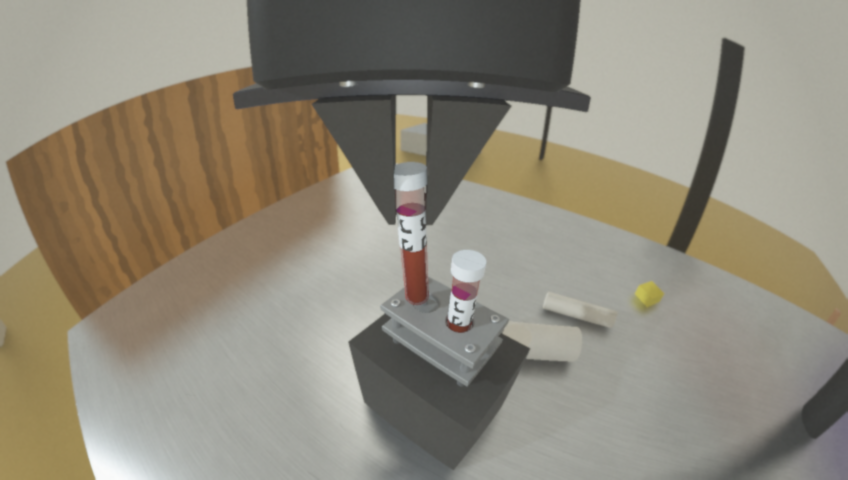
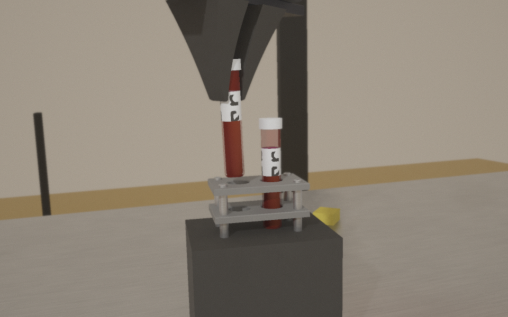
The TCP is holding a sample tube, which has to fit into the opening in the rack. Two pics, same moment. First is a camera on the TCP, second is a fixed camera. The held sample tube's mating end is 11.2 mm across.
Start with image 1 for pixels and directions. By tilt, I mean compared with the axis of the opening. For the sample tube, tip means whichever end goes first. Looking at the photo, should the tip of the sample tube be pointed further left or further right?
It should be pointed further left.
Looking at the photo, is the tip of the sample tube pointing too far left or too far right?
It's pointing too far right.
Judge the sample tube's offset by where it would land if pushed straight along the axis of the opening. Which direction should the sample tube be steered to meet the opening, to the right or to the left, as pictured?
It should be steered to the right.
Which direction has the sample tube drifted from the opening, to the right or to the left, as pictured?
It has drifted to the left.
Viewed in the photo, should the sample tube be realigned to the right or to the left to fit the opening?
Right
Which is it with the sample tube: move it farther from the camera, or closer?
Move it farther from the camera, 2 mm.
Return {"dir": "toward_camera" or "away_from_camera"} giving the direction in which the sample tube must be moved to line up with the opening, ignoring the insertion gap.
{"dir": "away_from_camera"}
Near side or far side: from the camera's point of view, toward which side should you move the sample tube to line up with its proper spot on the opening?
Far side
